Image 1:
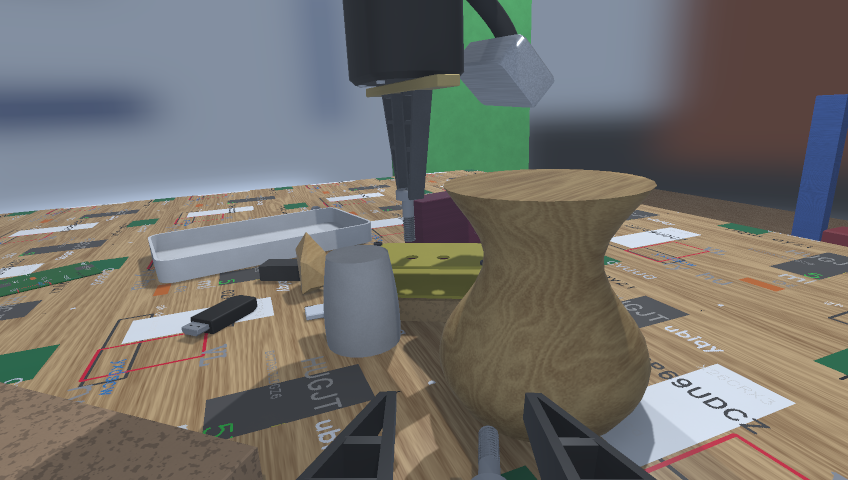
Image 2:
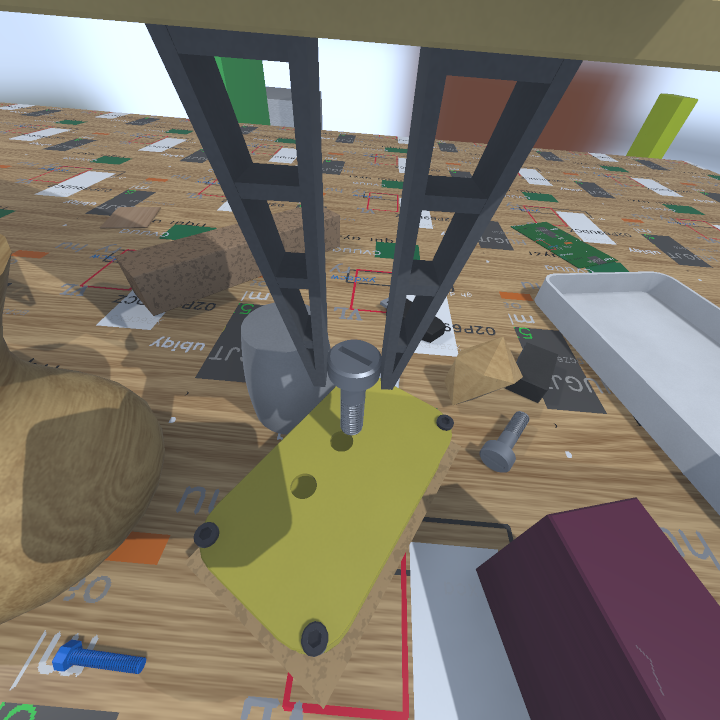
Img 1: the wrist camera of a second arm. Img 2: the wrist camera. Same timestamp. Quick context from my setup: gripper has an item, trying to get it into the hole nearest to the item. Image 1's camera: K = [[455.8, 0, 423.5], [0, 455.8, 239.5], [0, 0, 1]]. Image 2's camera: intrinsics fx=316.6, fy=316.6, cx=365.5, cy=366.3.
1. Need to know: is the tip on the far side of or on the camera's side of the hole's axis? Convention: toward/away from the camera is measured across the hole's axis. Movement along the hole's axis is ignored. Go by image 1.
far side

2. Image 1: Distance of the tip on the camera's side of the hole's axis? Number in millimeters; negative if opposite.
-3.4
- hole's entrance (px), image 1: [412, 257]
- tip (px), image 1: [409, 240]
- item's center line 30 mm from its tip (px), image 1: [407, 196]
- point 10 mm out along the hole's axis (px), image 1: [411, 243]
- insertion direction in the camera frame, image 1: [0.04, 0.96, 0.27]
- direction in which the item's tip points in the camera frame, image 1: [0.04, 0.96, 0.27]
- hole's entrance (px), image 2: [341, 441]
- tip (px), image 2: [351, 426]
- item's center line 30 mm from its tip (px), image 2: [354, 368]
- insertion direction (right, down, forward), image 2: [-0.06, 0.69, 0.72]
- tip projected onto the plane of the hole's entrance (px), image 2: [350, 442]
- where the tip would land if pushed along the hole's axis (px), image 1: [410, 255]
